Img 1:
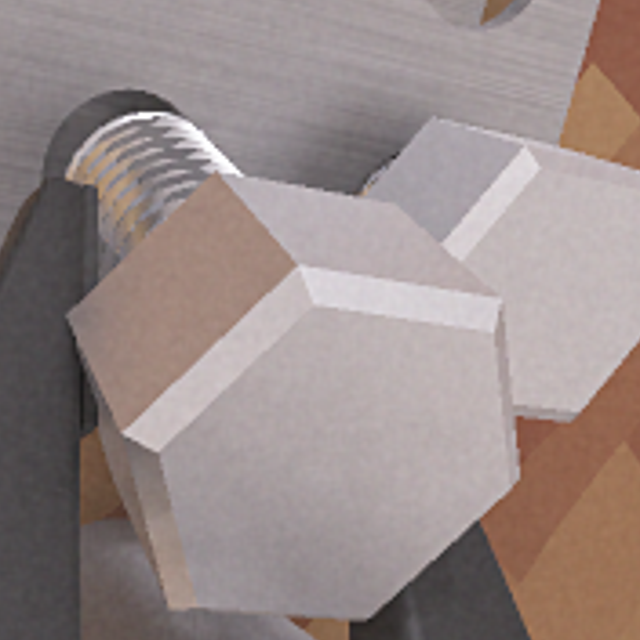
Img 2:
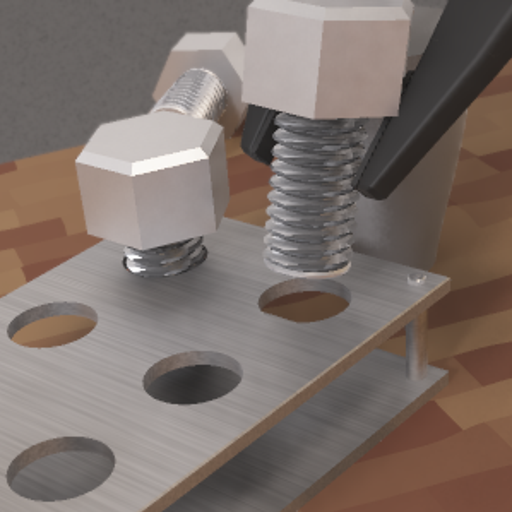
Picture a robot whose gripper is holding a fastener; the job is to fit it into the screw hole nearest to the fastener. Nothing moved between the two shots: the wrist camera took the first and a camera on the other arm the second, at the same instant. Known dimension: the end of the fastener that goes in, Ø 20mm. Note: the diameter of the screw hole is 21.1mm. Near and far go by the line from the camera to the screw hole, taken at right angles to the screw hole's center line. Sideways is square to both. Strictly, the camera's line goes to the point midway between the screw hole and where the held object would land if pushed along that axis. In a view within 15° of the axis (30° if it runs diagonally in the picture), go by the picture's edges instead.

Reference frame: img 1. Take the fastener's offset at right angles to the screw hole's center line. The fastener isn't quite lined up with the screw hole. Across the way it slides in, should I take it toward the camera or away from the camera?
away
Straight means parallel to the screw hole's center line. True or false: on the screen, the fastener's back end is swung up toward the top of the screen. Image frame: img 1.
False
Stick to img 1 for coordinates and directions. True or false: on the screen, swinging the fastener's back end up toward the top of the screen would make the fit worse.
False
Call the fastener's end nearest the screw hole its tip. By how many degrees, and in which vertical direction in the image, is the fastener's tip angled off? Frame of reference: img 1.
11.1° up
